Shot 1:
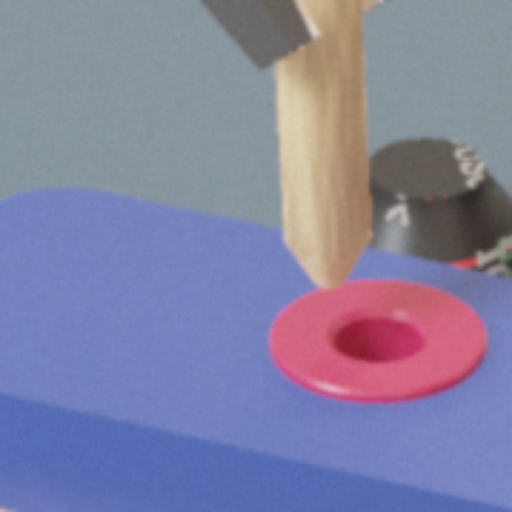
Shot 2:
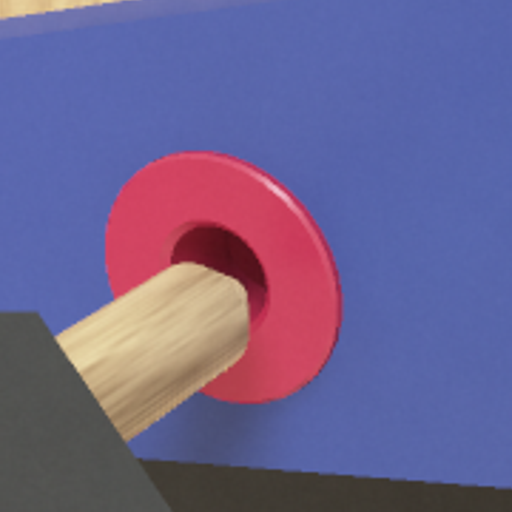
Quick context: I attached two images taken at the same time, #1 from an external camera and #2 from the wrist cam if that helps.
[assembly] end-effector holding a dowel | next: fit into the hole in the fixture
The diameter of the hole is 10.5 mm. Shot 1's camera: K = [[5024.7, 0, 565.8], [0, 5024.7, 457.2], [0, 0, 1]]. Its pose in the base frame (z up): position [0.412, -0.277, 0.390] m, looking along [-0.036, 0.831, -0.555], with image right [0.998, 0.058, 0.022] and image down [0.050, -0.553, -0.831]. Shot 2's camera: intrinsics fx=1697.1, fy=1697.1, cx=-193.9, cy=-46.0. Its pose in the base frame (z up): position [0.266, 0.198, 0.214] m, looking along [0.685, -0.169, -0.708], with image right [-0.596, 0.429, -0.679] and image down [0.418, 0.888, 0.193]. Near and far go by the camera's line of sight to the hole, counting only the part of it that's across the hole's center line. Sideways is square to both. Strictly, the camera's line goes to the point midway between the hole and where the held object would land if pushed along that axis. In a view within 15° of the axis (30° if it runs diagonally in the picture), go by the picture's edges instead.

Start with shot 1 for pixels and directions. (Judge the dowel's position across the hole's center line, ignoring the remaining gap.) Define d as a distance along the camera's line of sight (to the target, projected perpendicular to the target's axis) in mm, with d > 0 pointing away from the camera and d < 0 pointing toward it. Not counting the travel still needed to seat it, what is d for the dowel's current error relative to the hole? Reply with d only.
1.6
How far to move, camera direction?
1.6 mm toward the camera.
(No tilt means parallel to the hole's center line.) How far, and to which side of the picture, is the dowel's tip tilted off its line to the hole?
2° to the right
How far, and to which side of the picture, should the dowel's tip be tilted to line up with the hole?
2° to the left
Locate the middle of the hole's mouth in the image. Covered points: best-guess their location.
x=378, y=334
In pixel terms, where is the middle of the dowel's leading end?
x=330, y=280
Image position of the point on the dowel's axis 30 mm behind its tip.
x=319, y=54
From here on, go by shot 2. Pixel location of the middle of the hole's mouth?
x=213, y=280
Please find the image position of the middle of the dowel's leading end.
x=230, y=295
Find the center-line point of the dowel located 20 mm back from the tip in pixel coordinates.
x=114, y=372
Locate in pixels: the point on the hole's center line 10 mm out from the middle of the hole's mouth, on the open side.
x=158, y=315
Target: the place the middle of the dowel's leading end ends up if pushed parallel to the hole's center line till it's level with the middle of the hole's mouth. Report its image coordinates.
x=264, y=273
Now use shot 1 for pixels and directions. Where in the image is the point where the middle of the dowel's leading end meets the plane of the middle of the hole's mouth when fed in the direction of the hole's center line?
x=330, y=327
